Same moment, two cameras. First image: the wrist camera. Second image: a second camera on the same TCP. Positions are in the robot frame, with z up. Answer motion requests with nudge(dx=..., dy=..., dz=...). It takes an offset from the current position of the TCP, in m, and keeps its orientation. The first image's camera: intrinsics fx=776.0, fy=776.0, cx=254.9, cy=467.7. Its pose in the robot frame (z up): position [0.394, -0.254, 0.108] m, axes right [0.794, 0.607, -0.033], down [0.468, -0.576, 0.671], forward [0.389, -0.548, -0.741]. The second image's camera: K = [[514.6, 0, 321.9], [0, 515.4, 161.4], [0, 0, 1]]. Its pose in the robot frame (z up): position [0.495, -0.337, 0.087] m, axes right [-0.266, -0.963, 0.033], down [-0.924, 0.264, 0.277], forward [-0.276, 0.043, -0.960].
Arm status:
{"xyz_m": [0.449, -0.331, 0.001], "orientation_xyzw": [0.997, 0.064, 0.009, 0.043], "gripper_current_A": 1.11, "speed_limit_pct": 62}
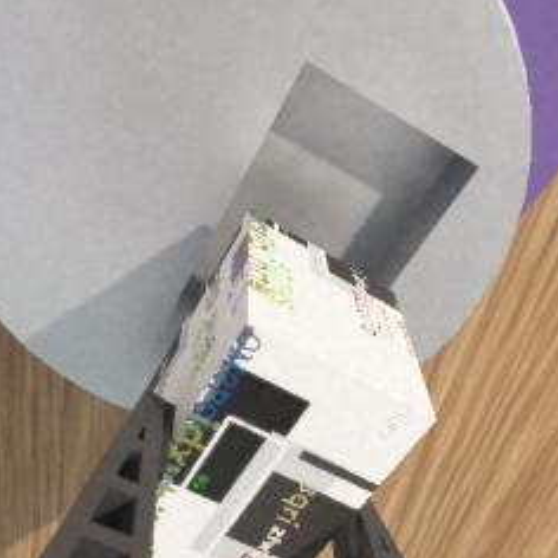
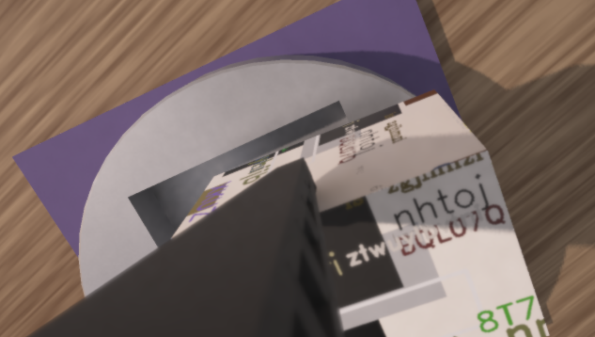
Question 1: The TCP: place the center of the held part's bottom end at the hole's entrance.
nudge(dx=-0.003, dy=0.024, dz=-0.012)
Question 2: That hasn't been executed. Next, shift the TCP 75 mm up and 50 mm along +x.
nudge(dx=0.050, dy=0.000, dz=0.075)
